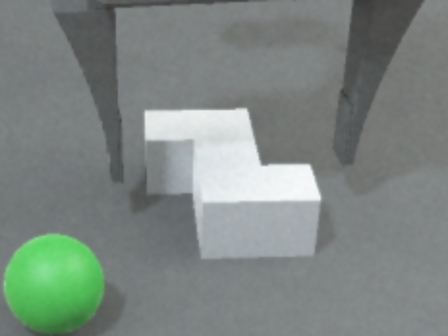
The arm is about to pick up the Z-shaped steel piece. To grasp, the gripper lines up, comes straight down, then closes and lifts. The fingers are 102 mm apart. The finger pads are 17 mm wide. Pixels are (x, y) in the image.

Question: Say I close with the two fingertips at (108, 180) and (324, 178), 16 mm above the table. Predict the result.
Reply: It's held firmly, and lifts cleanly.
